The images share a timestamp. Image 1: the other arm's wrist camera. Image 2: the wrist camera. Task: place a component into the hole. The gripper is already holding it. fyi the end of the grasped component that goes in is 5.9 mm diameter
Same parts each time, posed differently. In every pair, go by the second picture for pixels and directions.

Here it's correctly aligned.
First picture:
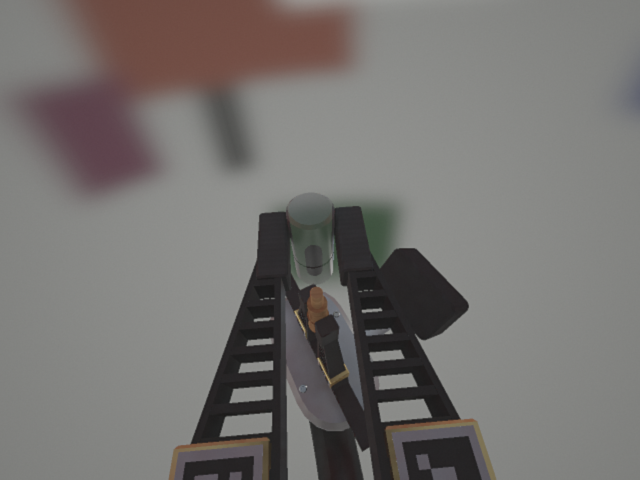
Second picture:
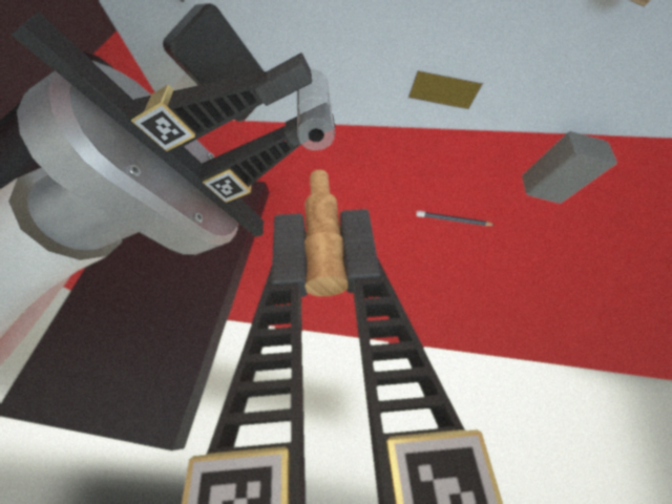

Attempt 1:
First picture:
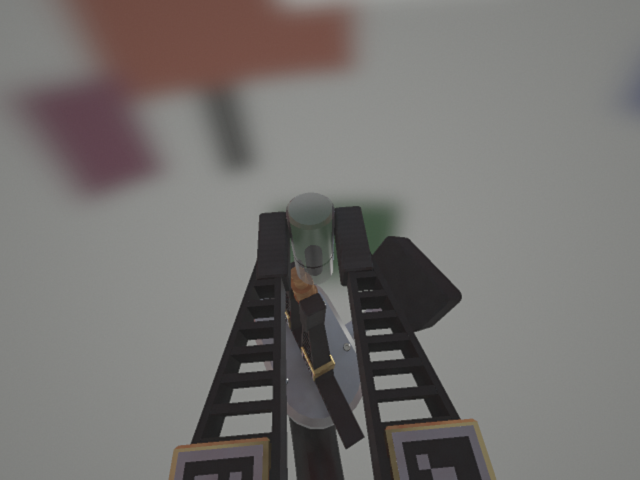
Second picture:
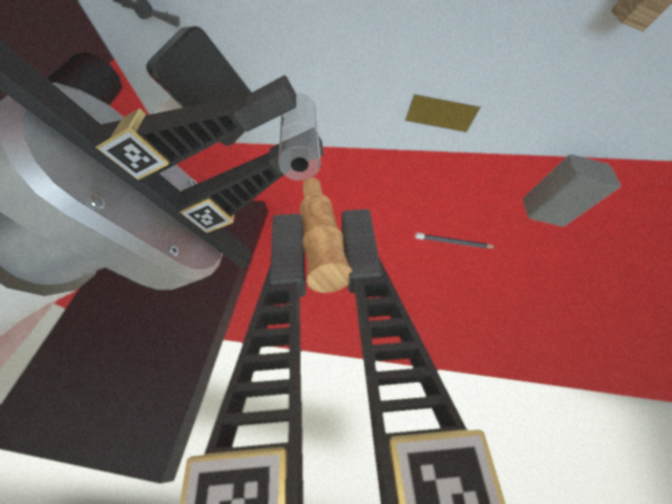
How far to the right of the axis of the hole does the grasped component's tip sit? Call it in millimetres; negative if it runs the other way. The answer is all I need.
3.6
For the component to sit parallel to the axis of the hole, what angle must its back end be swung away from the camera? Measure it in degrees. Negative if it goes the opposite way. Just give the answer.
7
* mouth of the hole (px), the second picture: (299, 164)
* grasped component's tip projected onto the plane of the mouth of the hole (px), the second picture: (310, 178)

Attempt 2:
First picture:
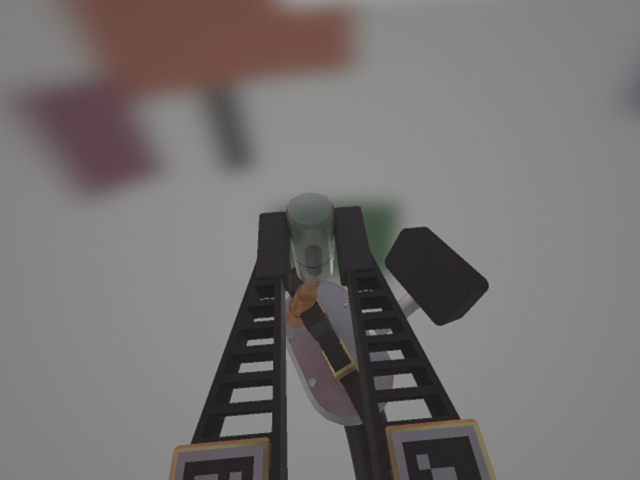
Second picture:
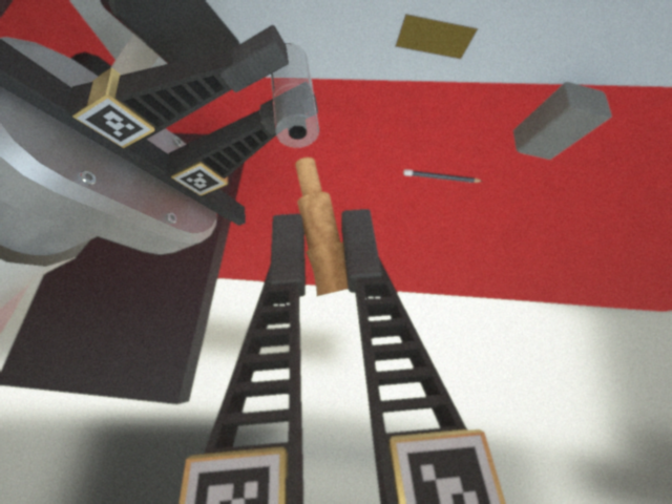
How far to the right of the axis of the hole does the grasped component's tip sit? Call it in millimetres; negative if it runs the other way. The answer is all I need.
1.1
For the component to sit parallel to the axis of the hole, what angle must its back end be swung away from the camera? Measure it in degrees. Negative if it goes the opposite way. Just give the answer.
-15
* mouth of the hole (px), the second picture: (297, 132)
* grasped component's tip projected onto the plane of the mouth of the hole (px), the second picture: (301, 133)

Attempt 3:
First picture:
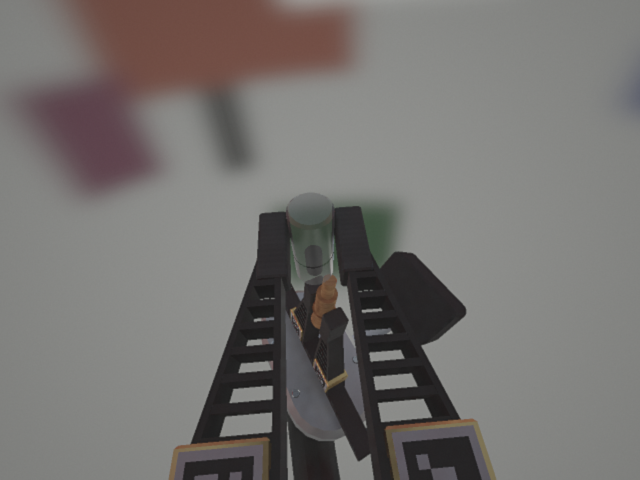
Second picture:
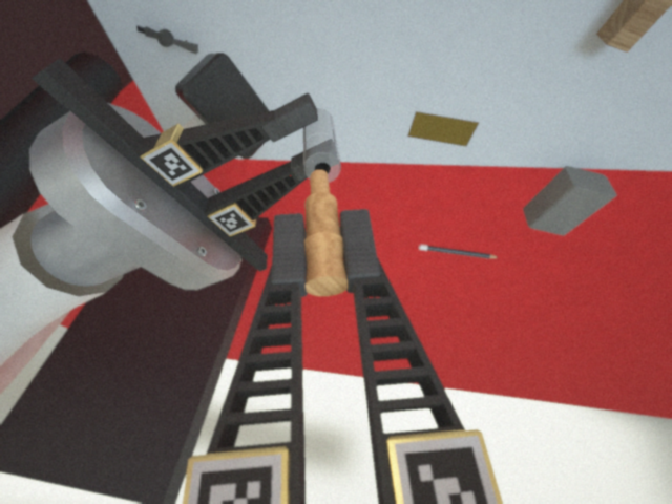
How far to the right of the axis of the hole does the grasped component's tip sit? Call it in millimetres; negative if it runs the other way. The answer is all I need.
-1.4
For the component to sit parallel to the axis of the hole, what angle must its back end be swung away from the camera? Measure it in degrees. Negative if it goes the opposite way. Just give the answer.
-7
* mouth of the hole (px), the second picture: (322, 169)
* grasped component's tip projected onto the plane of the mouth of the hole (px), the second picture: (317, 155)

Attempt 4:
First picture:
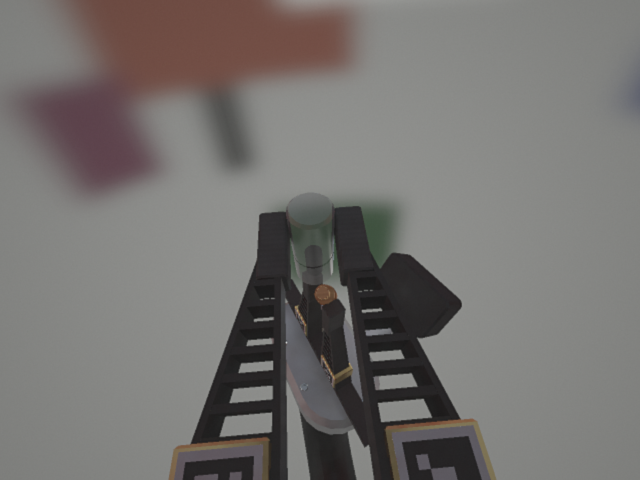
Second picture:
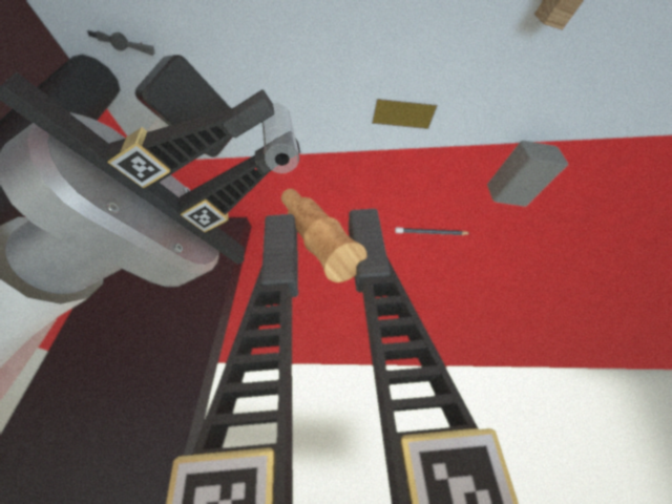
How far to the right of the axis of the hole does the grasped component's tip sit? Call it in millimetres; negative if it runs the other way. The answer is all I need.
0.7
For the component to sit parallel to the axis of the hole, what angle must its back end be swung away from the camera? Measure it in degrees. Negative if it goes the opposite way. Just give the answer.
15
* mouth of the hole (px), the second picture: (282, 159)
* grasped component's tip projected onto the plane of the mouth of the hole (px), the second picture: (282, 151)
